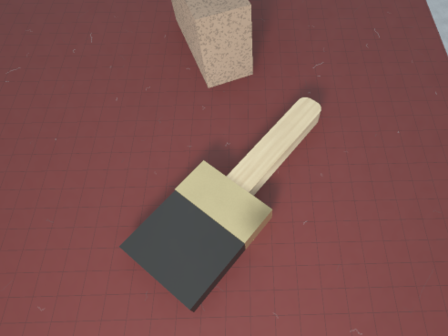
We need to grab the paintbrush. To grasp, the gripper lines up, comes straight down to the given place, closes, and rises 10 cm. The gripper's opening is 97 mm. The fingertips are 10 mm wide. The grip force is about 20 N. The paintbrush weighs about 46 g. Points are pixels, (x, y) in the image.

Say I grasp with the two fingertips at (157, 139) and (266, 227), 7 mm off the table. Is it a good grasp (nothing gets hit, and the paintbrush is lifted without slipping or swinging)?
Yes
